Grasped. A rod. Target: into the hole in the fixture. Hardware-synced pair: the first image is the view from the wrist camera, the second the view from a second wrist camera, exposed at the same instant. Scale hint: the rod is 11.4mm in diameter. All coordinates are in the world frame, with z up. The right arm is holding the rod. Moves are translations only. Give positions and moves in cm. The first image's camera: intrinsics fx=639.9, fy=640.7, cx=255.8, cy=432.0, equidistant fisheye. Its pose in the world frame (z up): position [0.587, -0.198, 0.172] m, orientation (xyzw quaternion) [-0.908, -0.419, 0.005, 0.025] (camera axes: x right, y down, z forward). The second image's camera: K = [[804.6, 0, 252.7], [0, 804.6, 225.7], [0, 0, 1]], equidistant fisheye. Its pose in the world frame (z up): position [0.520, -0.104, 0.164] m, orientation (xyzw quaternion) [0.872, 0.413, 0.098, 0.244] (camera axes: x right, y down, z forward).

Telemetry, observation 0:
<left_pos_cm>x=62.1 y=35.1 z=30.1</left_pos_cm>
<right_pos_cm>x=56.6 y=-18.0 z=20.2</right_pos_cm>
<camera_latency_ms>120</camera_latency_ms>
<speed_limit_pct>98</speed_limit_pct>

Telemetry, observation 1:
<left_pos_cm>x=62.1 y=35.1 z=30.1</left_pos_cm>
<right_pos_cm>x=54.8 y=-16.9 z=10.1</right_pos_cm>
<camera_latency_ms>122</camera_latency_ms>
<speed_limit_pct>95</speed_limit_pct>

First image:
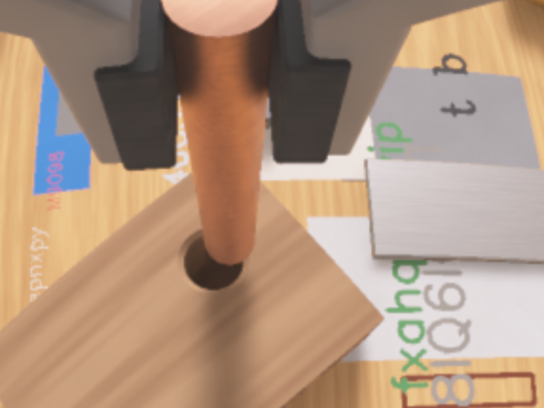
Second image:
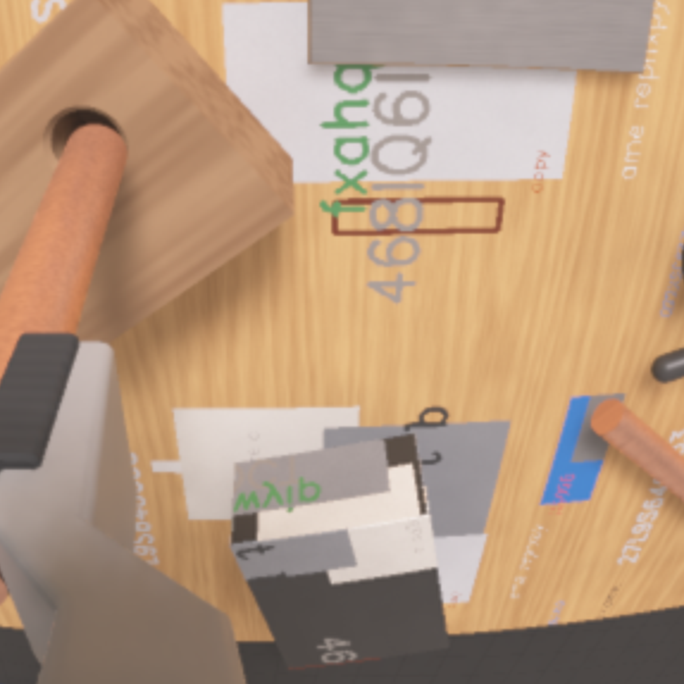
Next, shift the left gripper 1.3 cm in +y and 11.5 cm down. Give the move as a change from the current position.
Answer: x=0.0 y=1.3 z=-11.5
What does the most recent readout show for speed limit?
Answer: 95%
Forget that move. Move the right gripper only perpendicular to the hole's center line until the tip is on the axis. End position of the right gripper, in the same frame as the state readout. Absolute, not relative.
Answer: x=54.7 y=-17.4 z=10.1
